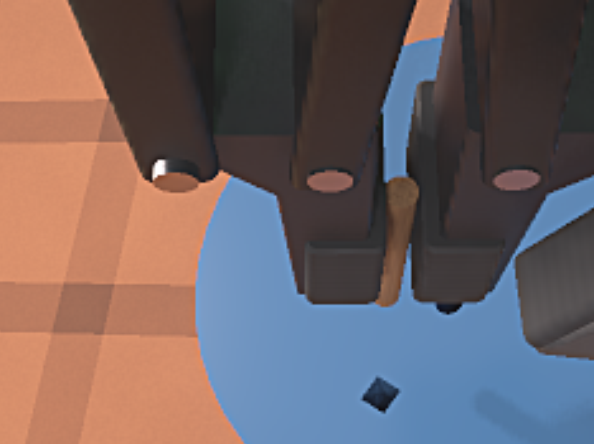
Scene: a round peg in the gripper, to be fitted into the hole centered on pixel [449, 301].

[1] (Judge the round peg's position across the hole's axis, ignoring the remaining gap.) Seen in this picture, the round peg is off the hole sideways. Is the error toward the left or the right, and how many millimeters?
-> Toward the left, 8.8 mm
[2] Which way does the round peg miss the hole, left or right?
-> left
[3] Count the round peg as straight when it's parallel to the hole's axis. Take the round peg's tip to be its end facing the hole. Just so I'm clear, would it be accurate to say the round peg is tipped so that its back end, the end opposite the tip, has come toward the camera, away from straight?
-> Yes
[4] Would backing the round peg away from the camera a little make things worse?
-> No
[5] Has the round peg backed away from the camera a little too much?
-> No
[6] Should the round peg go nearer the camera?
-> No
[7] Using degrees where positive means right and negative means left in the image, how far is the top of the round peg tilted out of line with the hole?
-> 11.1°
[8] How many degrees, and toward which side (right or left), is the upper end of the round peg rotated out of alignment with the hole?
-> 11.1° to the right
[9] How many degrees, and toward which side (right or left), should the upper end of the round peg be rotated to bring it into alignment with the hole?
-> 11.1° to the left
